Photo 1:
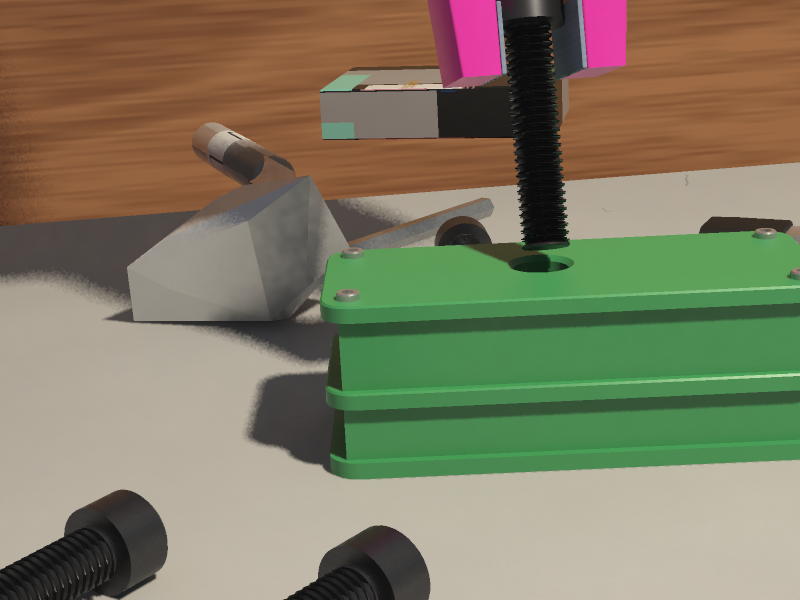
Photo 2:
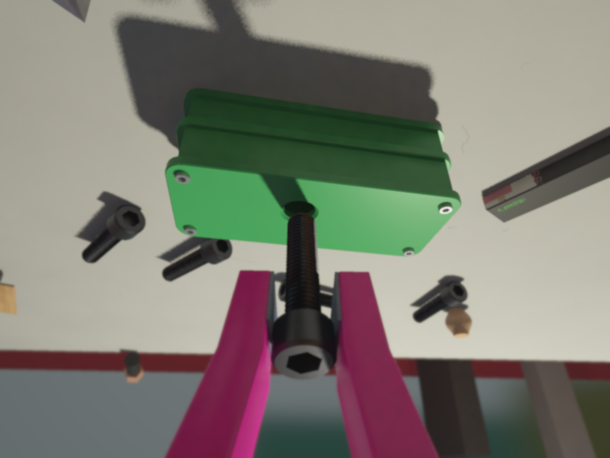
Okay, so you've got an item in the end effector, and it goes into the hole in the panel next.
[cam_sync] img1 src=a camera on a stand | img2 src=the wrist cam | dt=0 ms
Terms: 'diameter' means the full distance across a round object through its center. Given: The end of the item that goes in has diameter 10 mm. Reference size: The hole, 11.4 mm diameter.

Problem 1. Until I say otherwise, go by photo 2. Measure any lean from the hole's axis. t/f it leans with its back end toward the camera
true
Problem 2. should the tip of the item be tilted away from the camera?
no
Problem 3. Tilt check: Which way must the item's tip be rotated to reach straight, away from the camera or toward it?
The tip must be rotated 20.6° toward the camera.
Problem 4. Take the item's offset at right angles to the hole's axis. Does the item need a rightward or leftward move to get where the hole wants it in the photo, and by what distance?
Leftward, 0.9 mm
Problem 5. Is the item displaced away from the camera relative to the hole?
Yes
